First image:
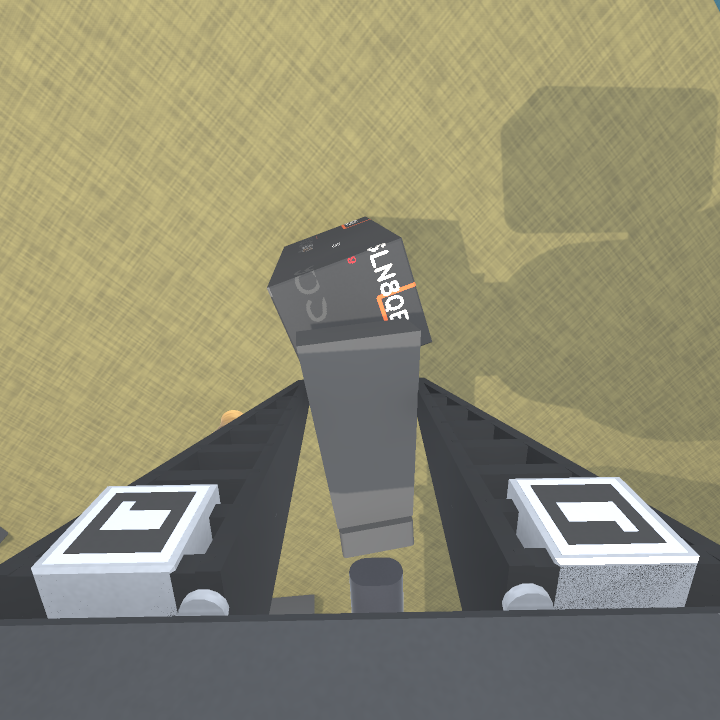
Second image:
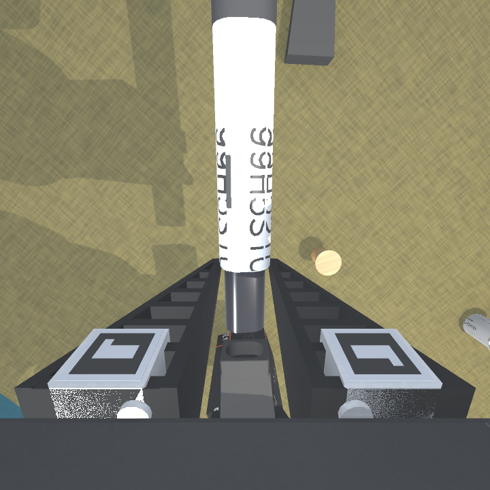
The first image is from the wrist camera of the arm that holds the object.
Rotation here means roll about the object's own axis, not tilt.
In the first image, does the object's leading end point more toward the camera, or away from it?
away

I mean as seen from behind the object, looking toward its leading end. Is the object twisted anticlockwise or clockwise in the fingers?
anticlockwise
